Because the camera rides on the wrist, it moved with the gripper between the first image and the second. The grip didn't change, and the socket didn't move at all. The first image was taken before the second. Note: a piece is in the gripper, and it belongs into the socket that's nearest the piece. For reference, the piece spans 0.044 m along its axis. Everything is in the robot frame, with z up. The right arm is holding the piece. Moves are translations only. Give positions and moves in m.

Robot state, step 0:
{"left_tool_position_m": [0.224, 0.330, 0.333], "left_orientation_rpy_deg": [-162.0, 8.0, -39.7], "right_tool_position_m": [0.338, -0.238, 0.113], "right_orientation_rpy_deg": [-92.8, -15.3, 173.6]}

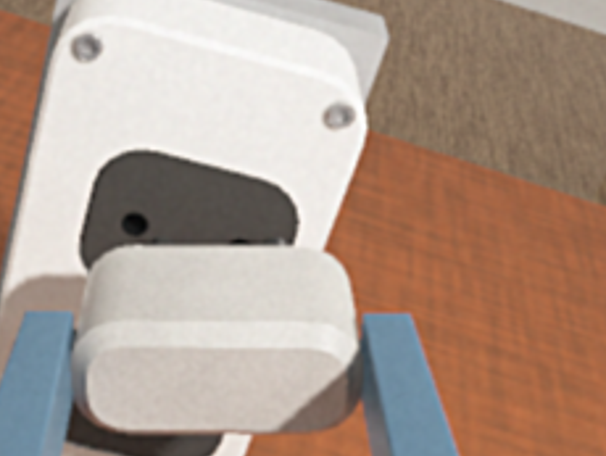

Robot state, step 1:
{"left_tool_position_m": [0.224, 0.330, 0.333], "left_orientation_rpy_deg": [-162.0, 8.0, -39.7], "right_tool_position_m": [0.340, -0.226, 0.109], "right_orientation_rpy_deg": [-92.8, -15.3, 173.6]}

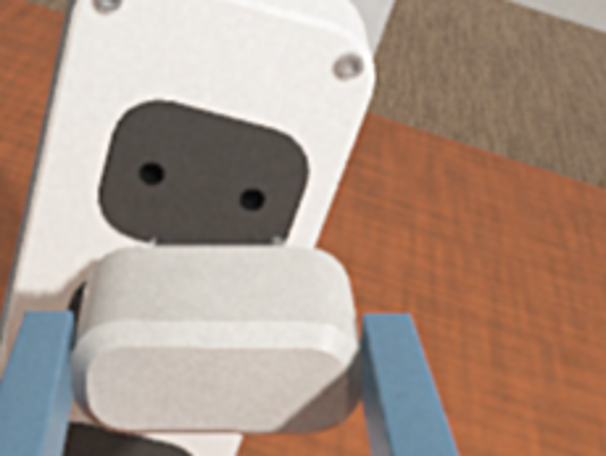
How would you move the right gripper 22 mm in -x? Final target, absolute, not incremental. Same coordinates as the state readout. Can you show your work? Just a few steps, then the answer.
Now at [0.340, -0.226, 0.109]
Move by [-0.022, 0.000, 0.000]
x: 0.340 - 0.022 = 0.318
y: -0.226 + 0.000 = -0.226
z: 0.109 + 0.000 = 0.109
Final answer: [0.318, -0.226, 0.109]
